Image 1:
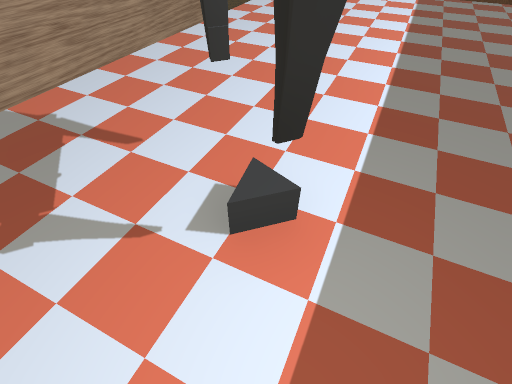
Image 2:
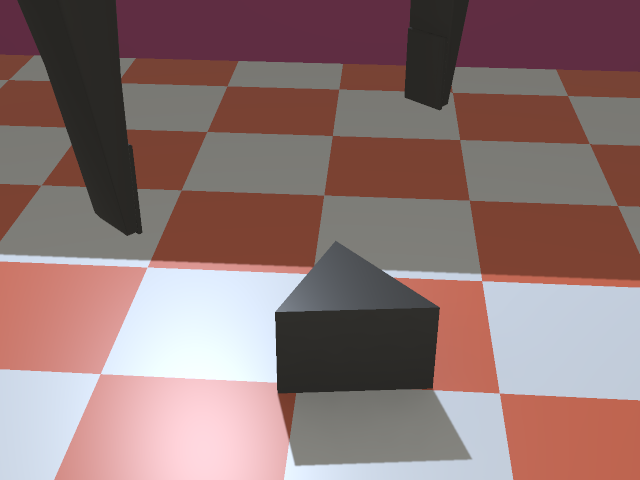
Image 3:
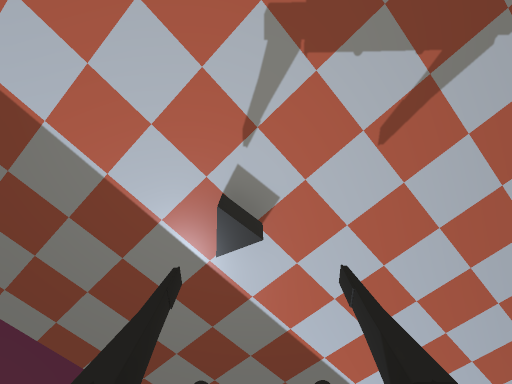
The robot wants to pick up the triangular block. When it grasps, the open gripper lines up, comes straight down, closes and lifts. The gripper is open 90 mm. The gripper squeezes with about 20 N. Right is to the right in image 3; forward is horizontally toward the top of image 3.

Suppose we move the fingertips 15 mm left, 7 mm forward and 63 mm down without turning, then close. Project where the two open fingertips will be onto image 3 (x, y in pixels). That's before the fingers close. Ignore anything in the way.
(183, 216) and (296, 215)

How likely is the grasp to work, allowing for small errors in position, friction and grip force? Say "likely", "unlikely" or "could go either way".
could go either way

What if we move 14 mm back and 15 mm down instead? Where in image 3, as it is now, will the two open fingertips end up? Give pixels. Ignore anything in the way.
(190, 278) and (329, 277)

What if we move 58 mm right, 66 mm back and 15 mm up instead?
(280, 382) and (431, 382)
